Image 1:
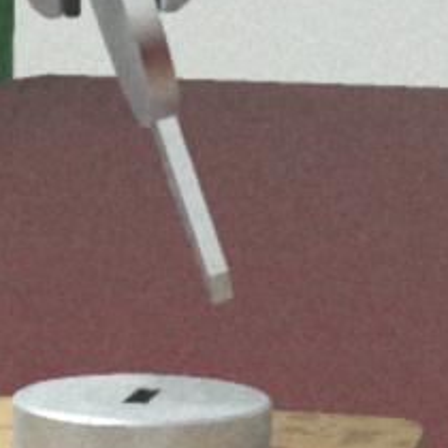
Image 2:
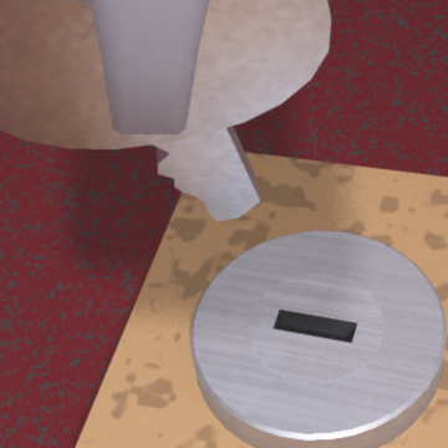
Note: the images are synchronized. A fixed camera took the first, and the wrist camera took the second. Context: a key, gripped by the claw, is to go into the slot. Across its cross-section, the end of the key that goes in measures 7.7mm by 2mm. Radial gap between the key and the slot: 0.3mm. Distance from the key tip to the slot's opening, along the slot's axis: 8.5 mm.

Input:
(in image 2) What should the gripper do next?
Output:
Swing the key's top 7 degrees right and 19 degrees away from the camera, pivoting on its tip. Turn it 19 degrees clockwise, as seen from its top. Shift the key 7.5 mm right and 9.5 mm toward the camera. Then guide it straight in.
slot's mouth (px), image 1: [142, 396]
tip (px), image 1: [222, 300]
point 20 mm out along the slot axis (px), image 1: [144, 198]
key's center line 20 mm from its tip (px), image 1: [160, 117]
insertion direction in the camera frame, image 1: [-0.01, 1.00, 0.08]
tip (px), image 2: [227, 210]
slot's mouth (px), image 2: [315, 326]
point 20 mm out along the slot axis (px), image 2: [307, 192]
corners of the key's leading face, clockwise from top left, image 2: [215, 203], [237, 199], [239, 217], [217, 221]
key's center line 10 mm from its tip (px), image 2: [204, 169]
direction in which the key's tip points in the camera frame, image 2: [0.29, 0.19, 0.94]
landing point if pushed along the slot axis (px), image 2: [235, 263]
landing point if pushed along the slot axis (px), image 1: [221, 381]
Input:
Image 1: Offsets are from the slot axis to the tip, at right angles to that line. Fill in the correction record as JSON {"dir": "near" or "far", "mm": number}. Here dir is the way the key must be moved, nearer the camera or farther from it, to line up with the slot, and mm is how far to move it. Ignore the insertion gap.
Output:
{"dir": "near", "mm": 9.0}
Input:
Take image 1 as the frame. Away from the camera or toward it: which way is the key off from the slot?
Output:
away
